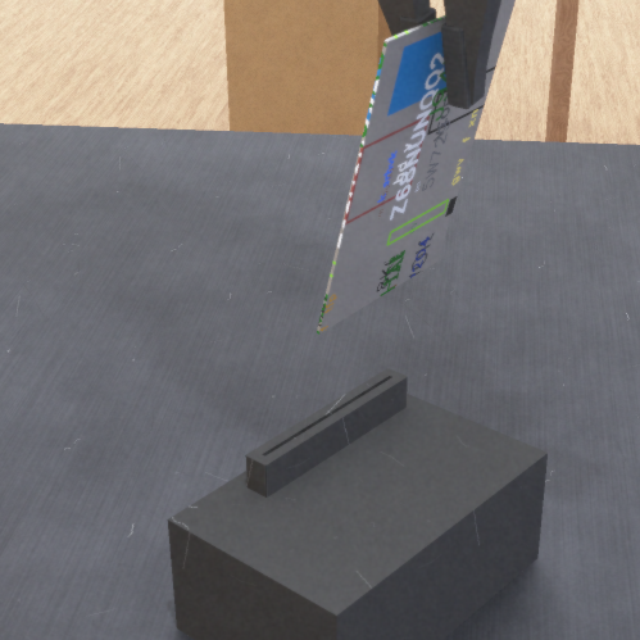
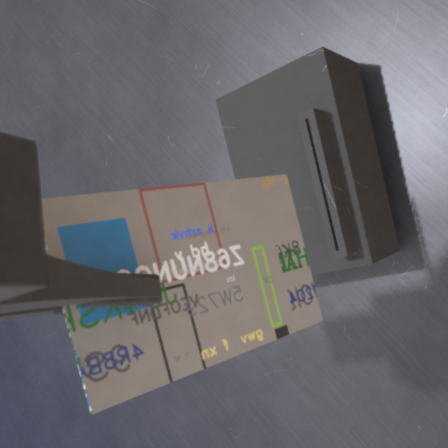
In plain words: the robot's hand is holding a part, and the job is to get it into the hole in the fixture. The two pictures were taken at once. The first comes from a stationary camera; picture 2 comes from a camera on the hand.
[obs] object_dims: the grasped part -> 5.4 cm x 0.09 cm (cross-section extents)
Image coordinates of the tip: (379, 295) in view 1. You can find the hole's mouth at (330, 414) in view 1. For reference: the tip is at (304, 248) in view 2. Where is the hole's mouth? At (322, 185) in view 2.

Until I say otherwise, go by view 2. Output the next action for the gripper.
Swing the part's rear end 15 deg to the near side, pivoting on its tip. Shift the part 22.2 mm toward the top of the picture and 2.6 mm to the far side. Then slide it straight in.
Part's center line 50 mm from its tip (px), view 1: (421, 142)
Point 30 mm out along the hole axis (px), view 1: (329, 318)
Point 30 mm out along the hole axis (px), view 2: (284, 187)
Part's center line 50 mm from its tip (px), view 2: (187, 277)
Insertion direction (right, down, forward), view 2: [0.54, -0.19, 0.82]
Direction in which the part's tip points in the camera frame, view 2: [0.74, -0.21, 0.64]
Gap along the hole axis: 27.8 mm
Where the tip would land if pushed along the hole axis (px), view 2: (336, 238)
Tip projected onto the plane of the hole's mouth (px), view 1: (378, 381)

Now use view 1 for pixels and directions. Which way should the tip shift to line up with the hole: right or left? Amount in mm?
Left, 13.6 mm
